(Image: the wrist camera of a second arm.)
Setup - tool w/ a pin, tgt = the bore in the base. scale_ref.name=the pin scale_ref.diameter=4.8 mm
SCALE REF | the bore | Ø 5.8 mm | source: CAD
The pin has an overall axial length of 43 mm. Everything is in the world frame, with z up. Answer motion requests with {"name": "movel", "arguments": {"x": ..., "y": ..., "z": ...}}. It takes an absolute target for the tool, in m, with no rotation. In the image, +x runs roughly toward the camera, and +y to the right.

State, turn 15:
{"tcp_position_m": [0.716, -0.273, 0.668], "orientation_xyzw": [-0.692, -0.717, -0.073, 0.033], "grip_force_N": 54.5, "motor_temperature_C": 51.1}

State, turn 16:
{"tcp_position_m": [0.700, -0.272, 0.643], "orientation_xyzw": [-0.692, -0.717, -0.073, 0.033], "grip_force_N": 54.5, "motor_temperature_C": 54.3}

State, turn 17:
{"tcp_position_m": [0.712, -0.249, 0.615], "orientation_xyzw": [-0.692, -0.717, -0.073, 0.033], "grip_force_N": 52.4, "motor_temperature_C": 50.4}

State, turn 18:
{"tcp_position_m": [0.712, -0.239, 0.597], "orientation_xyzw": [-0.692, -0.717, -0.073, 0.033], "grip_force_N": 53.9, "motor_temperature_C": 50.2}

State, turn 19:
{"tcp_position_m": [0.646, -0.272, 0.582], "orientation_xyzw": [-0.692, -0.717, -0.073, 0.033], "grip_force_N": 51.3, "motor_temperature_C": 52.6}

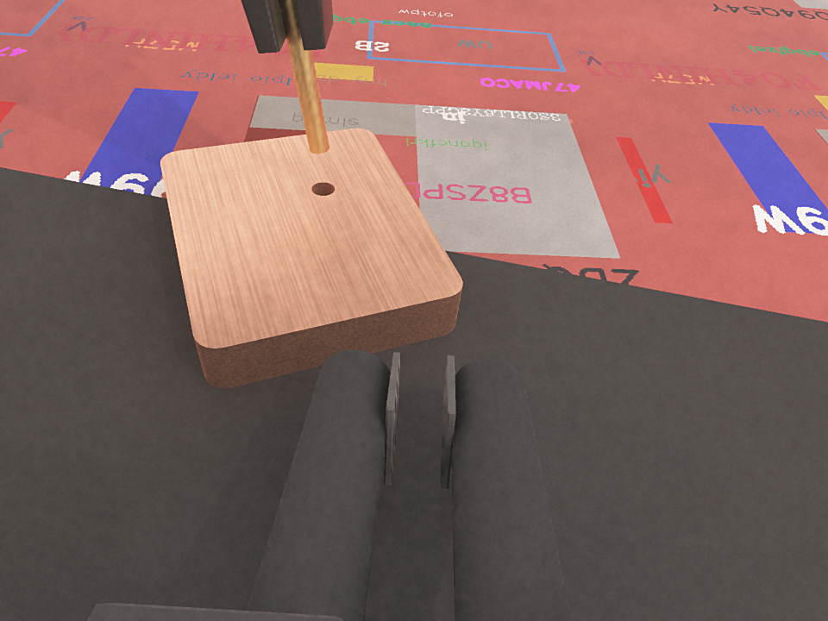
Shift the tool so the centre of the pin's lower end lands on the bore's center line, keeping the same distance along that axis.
{"name": "movel", "arguments": {"x": 0.647, "y": -0.271, "z": 0.582}}

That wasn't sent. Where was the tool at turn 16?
[0.700, -0.272, 0.643]

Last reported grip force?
51.3 N
